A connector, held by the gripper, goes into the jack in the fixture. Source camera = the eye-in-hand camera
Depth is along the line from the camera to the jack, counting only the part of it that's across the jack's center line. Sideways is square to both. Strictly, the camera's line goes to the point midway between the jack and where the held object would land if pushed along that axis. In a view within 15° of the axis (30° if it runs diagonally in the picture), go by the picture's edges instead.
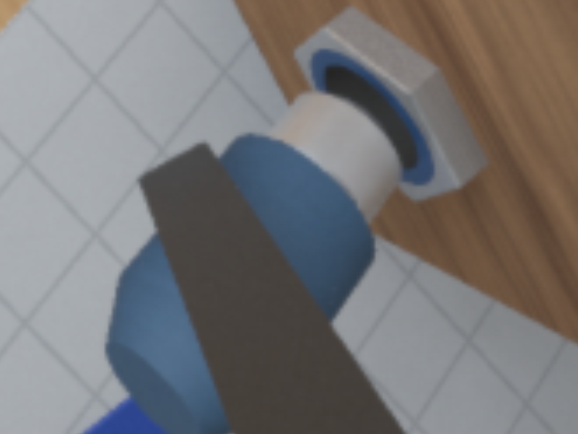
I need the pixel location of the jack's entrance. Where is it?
(369, 115)

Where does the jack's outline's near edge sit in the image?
(388, 100)

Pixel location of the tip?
(354, 129)

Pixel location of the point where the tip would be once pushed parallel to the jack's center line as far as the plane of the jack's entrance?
(369, 116)

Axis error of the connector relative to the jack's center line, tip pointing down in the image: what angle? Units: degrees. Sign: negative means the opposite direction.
-9.6

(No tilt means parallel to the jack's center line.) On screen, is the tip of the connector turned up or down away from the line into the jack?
up

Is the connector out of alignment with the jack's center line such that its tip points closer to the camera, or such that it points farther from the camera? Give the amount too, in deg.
10.4° farther

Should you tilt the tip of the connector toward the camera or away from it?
toward

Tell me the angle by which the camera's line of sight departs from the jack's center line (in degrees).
66.0
